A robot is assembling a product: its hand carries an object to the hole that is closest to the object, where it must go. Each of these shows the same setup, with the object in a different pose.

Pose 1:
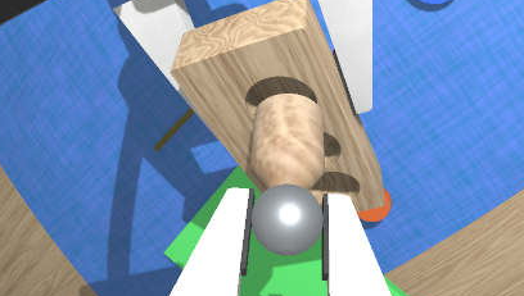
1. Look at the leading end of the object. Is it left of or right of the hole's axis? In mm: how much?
3.0 mm right
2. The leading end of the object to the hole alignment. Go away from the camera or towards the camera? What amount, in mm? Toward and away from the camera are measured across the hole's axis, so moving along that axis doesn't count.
2.0 mm towards
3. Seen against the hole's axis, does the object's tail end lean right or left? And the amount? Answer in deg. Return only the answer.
1° right
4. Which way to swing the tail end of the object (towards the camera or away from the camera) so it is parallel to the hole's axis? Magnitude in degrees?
2° towards
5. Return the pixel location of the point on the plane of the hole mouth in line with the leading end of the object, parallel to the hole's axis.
(288,108)
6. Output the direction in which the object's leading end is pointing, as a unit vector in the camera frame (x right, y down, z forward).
[-0.05, -0.74, 0.68]

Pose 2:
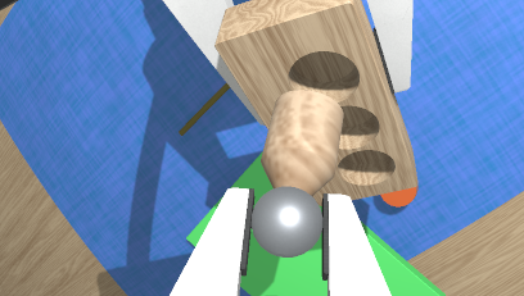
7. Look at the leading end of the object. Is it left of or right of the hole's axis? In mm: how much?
5.3 mm left
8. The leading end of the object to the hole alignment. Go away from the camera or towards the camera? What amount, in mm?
3.5 mm towards
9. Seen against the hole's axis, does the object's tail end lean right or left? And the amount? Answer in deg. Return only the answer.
8° left
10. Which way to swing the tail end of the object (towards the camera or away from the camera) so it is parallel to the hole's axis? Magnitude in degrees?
9° towards
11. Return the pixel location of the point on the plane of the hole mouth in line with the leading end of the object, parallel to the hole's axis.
(310,85)
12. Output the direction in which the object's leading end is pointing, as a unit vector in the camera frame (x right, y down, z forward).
[0.14, -0.81, 0.57]

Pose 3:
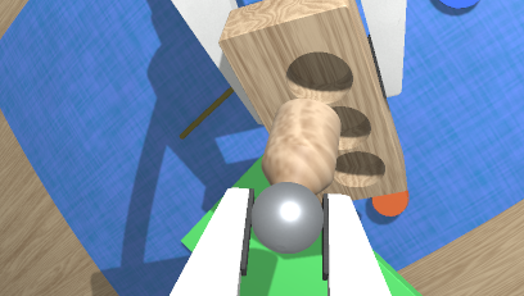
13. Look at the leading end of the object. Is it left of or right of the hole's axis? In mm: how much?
3.2 mm left
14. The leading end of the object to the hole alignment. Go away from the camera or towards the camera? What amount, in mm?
4.7 mm towards
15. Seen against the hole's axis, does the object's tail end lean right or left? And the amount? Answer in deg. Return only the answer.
5° left
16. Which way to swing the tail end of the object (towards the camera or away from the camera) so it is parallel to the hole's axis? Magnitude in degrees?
1° away
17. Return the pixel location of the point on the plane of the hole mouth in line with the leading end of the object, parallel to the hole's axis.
(310,87)
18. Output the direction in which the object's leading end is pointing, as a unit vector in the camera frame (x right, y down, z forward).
[0.11, -0.66, 0.74]

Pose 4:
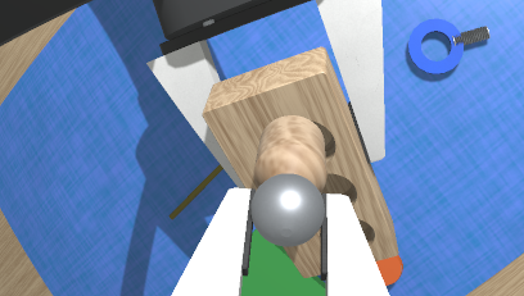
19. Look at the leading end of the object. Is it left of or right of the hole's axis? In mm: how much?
4.2 mm left
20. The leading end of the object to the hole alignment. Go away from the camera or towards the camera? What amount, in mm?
6.2 mm away
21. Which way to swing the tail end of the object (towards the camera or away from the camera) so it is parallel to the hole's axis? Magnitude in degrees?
9° away
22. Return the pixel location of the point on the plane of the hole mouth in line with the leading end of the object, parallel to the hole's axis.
(292,134)
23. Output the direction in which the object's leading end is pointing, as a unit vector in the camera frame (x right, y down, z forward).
[-0.04, -0.41, 0.91]

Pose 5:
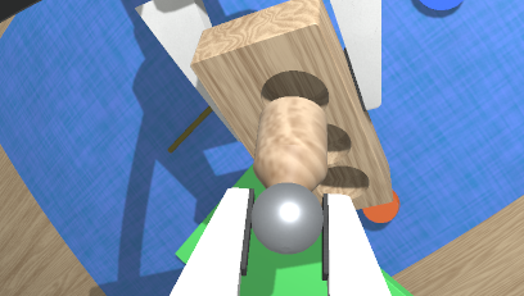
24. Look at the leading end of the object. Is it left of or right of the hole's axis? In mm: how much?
0.0 mm
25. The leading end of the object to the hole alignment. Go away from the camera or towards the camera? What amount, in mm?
0.0 mm
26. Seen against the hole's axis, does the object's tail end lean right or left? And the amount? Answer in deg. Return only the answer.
0°
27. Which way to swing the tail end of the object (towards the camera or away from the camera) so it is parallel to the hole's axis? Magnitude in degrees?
0°
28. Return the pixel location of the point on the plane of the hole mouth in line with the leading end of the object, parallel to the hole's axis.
(294,97)
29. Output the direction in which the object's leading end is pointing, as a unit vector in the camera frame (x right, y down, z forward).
[-0.01, -0.69, 0.73]

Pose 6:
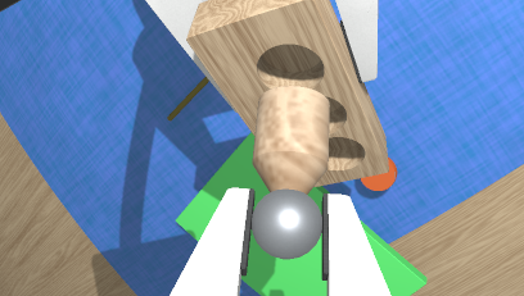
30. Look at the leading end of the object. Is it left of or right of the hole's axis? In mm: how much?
2.3 mm right
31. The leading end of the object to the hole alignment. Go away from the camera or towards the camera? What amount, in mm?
5.4 mm away
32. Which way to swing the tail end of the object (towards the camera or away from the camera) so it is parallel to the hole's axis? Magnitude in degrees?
14° towards
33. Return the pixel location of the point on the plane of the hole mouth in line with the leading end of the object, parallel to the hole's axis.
(297,60)
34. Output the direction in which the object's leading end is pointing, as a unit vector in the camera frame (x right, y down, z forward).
[0.02, -0.89, 0.46]

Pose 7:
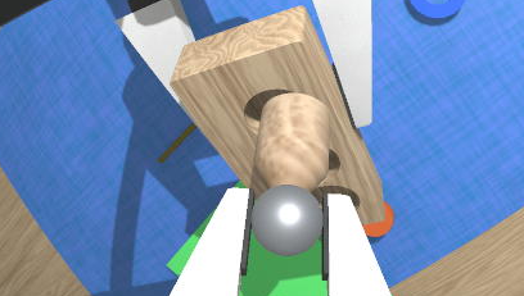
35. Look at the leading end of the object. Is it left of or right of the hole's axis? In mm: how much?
6.0 mm right
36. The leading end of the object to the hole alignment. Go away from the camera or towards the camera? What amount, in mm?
2.4 mm away
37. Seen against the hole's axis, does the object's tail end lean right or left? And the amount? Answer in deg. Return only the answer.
1° left
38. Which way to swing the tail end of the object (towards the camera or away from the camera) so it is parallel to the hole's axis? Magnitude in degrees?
5° towards
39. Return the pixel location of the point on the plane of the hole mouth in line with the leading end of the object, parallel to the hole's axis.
(295,113)
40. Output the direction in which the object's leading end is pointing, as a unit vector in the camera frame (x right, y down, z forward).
[0.01, -0.75, 0.67]
